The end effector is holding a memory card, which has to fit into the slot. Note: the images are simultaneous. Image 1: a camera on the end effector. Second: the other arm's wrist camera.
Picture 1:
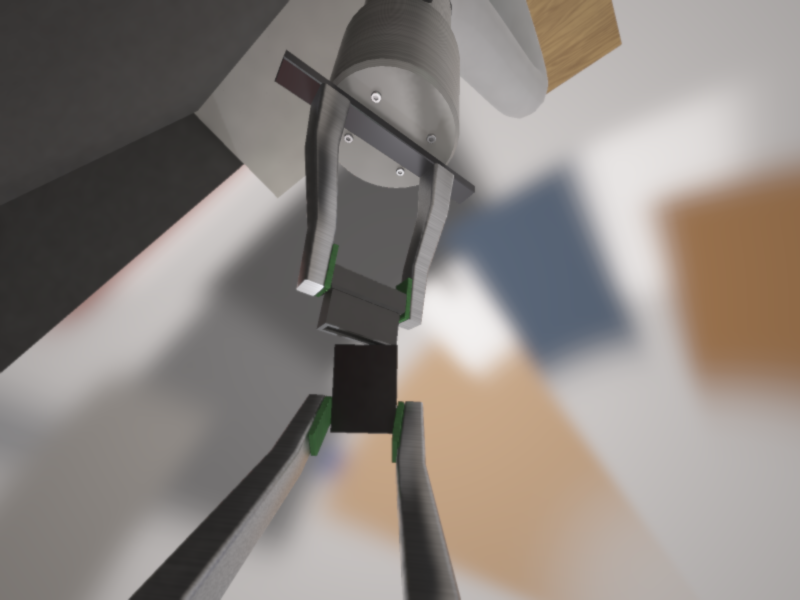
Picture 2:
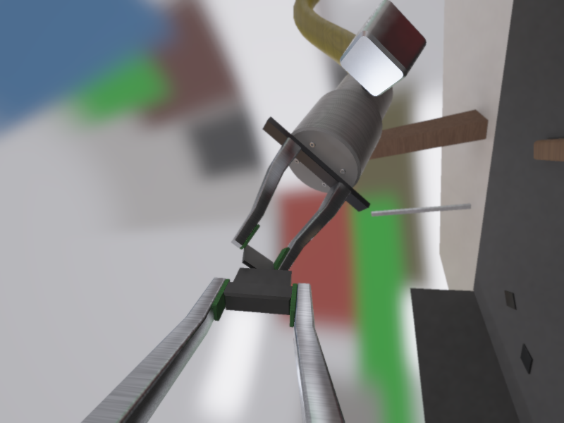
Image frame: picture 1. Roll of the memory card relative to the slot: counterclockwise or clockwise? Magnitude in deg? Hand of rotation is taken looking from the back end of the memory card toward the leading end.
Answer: 38 degrees counterclockwise

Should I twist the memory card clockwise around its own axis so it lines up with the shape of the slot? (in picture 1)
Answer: Yes
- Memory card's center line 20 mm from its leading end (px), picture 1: (364, 398)
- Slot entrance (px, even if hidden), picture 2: (265, 274)
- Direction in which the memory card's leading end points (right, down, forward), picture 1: [0.01, -0.99, 0.17]
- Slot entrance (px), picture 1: (358, 338)
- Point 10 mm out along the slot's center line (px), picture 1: (354, 363)

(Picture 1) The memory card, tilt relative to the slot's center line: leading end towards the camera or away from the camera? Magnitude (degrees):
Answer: 16 degrees towards

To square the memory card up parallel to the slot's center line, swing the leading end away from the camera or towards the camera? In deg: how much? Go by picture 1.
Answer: 16 degrees away
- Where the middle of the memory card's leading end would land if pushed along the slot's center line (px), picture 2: (259, 274)

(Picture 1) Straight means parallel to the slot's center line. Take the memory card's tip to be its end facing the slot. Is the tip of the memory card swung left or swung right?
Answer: It's swung left.

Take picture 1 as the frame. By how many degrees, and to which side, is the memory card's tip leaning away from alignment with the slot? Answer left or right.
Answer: 6 degrees, left
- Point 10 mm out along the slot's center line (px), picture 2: (268, 265)
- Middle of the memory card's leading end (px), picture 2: (259, 272)
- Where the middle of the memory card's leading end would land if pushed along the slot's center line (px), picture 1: (366, 340)

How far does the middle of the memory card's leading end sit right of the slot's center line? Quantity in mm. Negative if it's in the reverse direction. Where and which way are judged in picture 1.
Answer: +3

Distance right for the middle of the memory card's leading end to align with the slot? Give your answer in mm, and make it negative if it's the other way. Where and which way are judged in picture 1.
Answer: -3
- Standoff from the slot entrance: 2 mm
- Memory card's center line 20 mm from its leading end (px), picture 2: (259, 260)

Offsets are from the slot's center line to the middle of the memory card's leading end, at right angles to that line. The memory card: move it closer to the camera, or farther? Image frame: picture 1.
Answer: Closer

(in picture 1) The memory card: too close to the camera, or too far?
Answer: Too far
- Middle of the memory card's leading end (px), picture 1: (366, 344)

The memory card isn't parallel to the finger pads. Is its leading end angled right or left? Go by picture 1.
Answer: Left

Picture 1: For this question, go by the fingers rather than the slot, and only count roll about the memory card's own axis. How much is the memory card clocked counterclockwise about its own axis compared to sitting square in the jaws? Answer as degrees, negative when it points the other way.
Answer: -1
